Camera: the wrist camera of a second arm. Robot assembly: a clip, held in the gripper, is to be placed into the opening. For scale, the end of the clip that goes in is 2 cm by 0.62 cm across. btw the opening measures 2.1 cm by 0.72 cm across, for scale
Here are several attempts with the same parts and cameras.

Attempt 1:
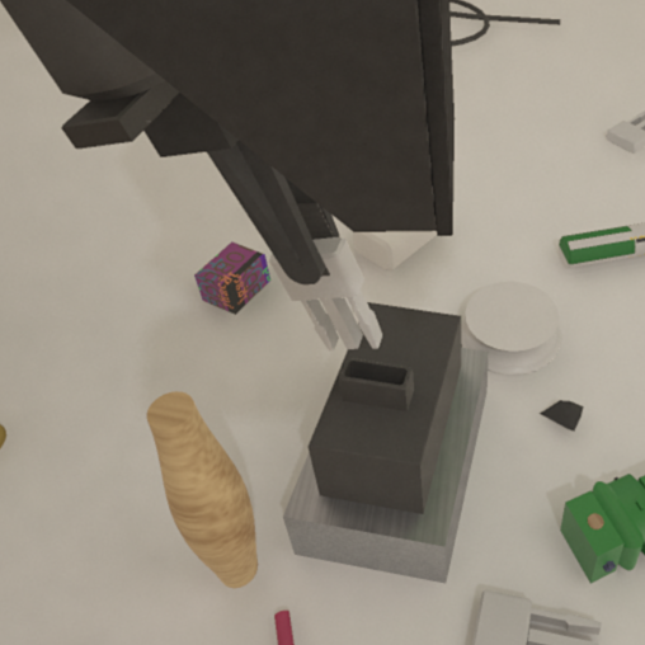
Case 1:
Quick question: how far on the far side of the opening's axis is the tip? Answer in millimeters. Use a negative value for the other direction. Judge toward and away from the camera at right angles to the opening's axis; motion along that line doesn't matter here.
2.8

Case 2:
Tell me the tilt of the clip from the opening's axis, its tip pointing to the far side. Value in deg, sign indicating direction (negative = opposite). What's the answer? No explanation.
-6
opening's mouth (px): (375, 372)

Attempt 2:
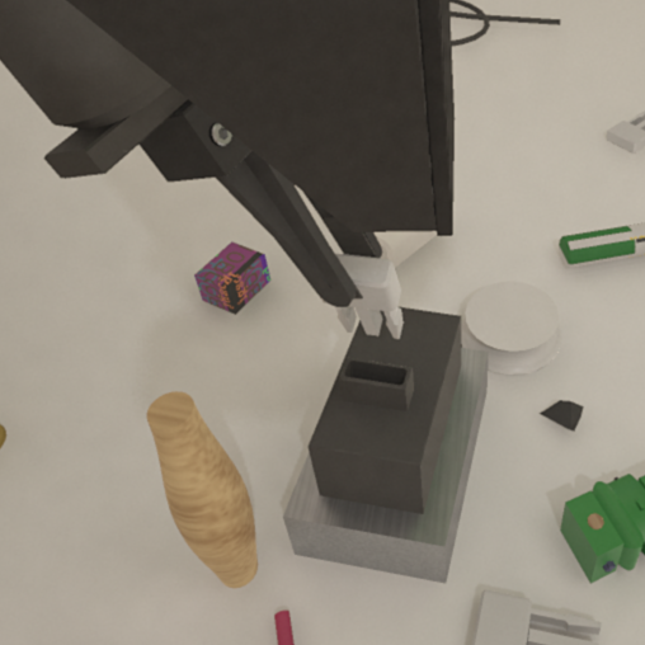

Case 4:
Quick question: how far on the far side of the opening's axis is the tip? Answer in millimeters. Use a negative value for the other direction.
4.6

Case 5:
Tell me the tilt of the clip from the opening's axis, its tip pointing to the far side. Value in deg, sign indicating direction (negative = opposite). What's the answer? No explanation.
17
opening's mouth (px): (375, 372)
